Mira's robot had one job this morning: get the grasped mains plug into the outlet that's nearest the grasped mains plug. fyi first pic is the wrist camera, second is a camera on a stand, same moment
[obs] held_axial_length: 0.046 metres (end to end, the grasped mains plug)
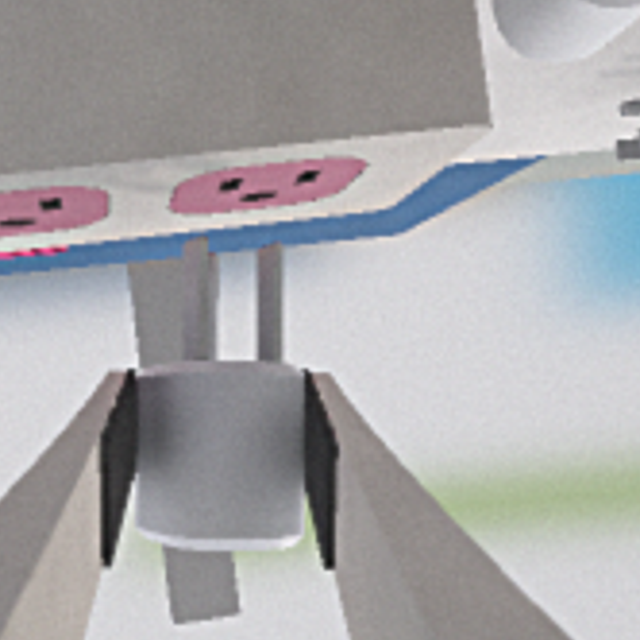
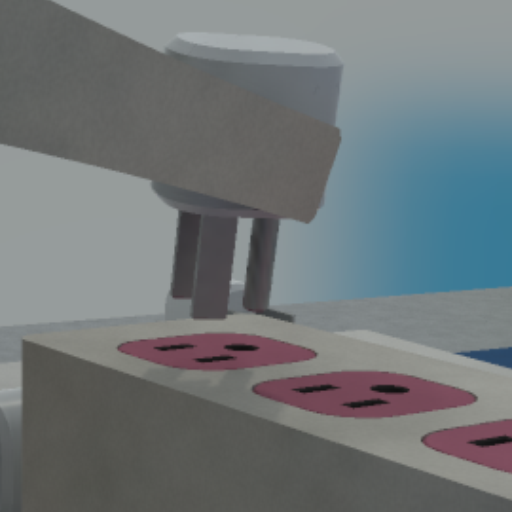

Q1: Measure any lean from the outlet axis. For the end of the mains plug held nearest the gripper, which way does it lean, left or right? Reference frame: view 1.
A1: left

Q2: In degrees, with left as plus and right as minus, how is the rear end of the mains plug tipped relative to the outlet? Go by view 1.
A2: +8°

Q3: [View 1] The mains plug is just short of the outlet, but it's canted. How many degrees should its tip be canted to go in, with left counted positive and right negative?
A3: +8°

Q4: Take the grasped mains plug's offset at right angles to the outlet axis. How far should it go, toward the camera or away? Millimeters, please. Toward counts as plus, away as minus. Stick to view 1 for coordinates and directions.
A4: -7.2 mm

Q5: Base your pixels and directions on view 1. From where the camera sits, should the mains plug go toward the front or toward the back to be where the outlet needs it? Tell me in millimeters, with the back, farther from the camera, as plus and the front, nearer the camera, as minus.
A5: +7.2 mm

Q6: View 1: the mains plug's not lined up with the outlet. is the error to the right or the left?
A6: to the left

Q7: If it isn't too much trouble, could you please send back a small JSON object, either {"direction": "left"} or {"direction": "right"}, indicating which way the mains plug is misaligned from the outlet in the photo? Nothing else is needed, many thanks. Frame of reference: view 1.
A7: {"direction": "left"}

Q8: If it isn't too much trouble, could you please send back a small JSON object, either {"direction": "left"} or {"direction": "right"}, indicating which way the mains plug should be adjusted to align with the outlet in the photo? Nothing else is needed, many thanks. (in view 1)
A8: {"direction": "right"}
